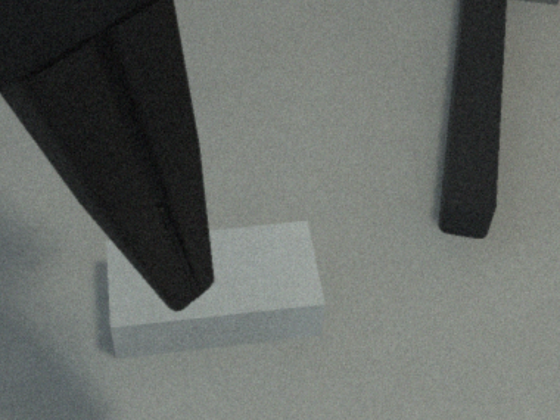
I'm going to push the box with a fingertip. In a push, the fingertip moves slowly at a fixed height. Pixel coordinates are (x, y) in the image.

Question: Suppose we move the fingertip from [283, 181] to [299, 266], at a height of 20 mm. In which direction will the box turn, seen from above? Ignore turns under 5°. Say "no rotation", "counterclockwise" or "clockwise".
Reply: clockwise

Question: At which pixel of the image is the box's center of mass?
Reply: [213, 288]
